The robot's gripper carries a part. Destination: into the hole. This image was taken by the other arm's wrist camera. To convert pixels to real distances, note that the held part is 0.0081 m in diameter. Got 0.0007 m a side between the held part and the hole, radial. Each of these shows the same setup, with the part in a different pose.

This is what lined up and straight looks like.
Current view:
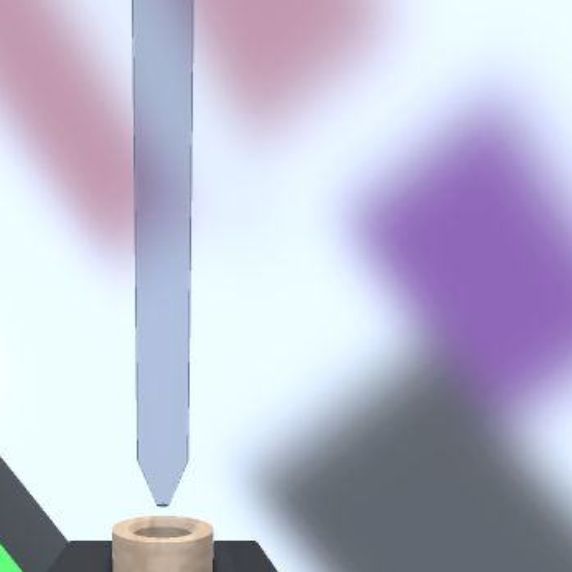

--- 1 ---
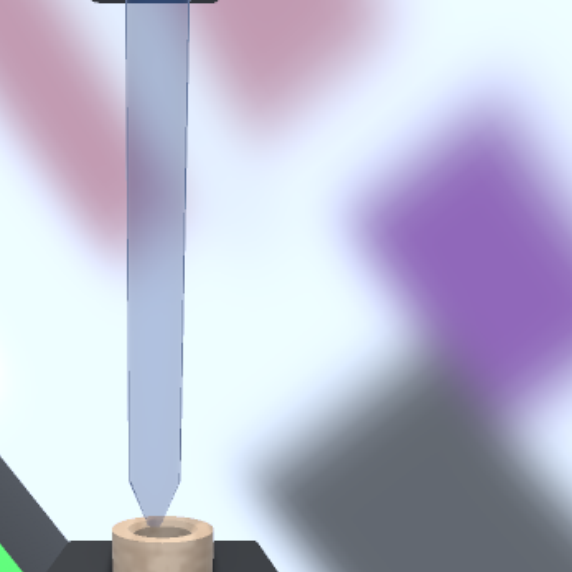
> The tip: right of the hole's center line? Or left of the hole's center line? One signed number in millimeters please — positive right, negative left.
-1.4
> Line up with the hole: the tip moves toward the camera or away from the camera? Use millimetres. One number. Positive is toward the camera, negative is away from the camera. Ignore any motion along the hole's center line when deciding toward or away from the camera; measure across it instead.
-1.8
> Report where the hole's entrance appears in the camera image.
[162, 528]

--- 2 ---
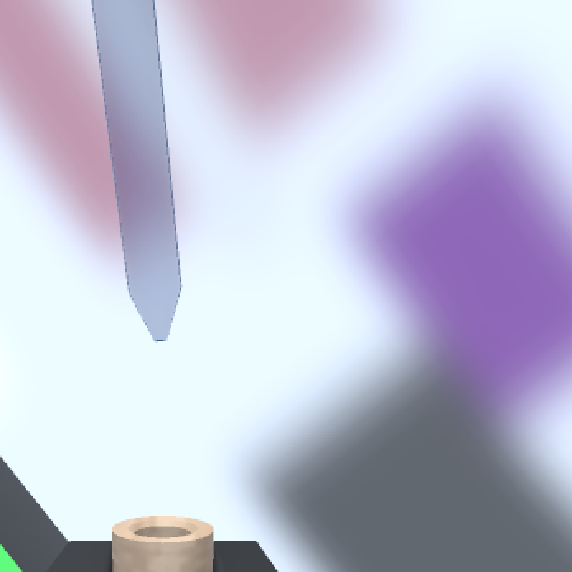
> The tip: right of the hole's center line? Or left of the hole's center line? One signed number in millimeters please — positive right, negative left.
-0.3
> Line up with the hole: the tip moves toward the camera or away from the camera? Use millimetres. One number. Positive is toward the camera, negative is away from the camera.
4.1
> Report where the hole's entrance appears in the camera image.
[162, 528]

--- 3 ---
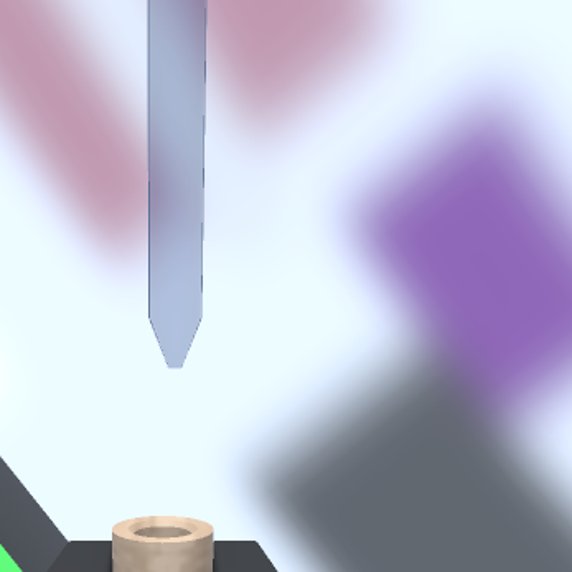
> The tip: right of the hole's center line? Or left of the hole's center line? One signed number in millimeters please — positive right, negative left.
1.8
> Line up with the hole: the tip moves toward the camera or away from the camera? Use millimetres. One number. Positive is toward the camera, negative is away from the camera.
2.2
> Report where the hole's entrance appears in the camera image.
[162, 528]

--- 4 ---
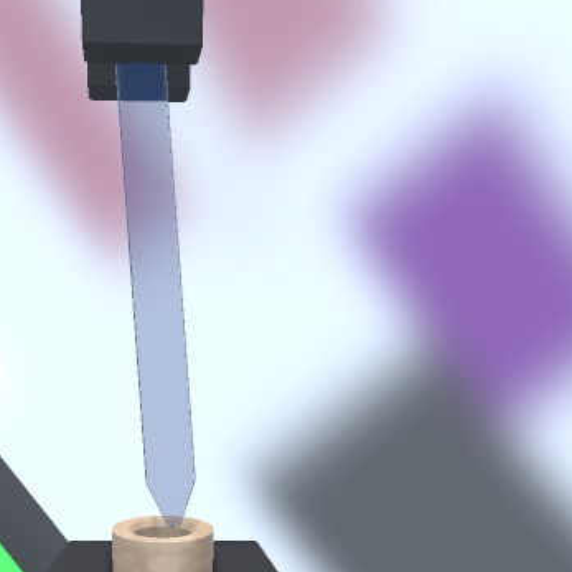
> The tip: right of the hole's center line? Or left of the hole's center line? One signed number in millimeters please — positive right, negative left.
1.8
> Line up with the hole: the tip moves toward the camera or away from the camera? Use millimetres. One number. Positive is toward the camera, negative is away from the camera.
-0.3
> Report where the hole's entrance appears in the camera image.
[162, 528]

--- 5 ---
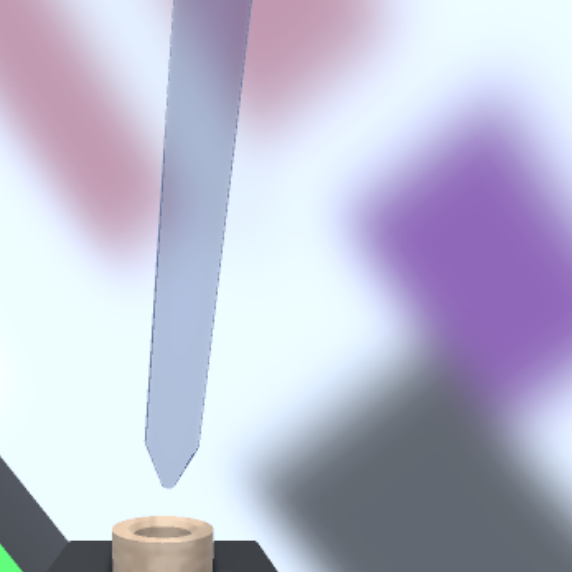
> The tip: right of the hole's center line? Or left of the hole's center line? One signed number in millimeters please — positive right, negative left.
0.8
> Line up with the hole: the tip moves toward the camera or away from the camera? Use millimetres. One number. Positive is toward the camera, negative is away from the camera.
-3.7
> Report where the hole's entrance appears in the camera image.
[162, 528]

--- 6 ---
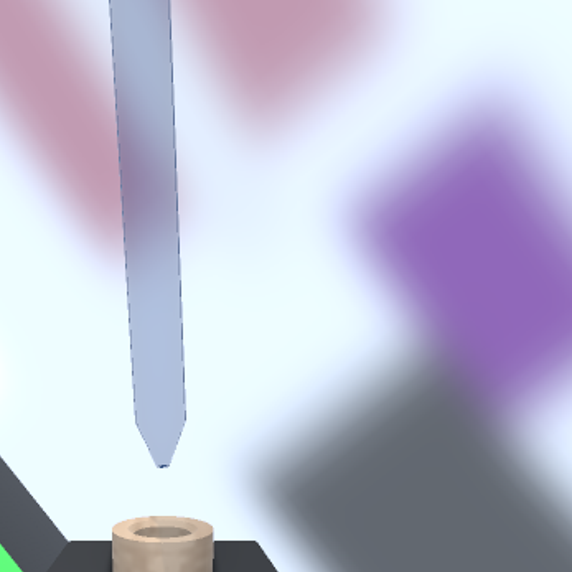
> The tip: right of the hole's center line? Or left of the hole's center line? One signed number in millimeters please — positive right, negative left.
0.0
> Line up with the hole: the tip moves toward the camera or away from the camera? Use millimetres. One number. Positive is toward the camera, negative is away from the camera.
2.9
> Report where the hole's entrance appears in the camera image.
[162, 528]

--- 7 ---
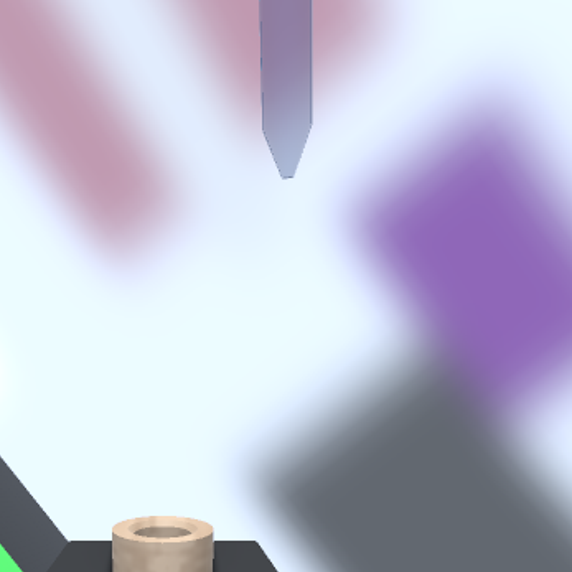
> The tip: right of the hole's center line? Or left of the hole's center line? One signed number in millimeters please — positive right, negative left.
19.1
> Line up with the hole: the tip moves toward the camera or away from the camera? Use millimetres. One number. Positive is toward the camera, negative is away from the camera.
24.9
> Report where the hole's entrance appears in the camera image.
[162, 528]
